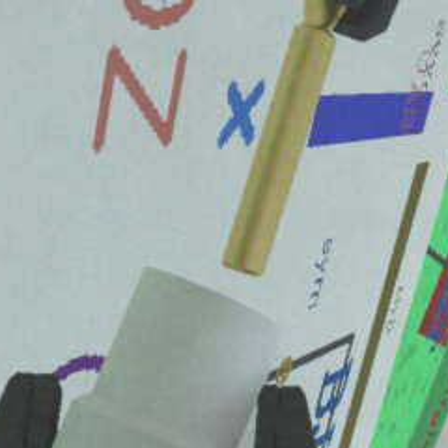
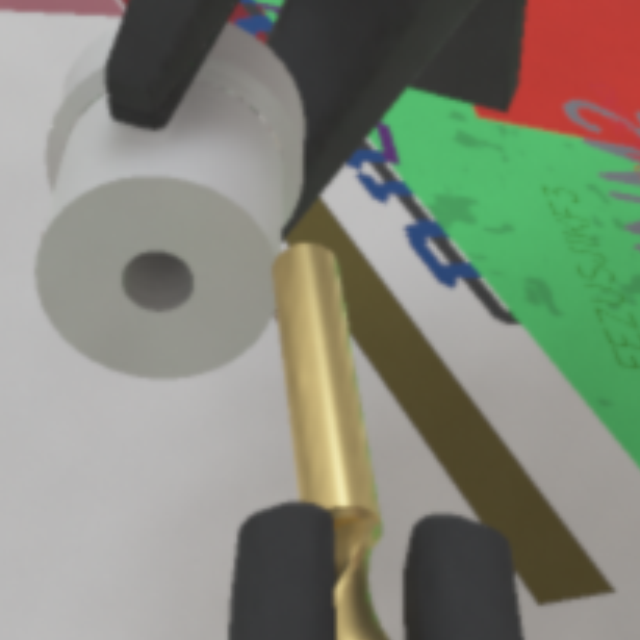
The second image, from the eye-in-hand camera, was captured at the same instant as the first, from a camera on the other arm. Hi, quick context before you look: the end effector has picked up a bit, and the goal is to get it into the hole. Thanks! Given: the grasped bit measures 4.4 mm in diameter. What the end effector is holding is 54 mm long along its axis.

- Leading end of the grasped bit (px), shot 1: (241, 272)
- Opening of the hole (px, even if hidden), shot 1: (216, 300)
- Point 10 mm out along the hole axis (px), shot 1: (252, 214)
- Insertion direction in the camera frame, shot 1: [-0.39, 0.92, 0.02]
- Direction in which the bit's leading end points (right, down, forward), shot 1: [-0.31, 0.94, 0.11]
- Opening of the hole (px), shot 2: (157, 281)
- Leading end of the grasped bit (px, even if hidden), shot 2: (304, 265)
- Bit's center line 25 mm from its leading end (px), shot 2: (345, 548)
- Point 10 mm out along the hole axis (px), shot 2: (144, 369)
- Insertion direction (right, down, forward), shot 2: [-0.02, -0.54, 0.84]
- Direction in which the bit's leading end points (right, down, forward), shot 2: [-0.12, -0.61, 0.78]
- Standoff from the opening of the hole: 3 mm
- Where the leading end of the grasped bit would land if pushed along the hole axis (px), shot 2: (304, 245)
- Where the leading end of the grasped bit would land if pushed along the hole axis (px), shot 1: (231, 296)
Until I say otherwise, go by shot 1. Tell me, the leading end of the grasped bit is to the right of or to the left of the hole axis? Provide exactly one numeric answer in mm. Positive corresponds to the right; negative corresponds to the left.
1
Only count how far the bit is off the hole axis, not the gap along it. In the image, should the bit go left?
Yes
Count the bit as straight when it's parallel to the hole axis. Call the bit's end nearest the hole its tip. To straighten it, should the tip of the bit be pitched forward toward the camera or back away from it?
The tip should be pitched forward toward the camera.
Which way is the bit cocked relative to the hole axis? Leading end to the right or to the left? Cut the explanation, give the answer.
Right
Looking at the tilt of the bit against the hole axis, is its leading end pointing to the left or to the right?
Right
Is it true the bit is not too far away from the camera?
Yes
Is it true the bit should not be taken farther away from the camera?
No
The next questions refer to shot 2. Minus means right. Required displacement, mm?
10 mm
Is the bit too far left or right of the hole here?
right
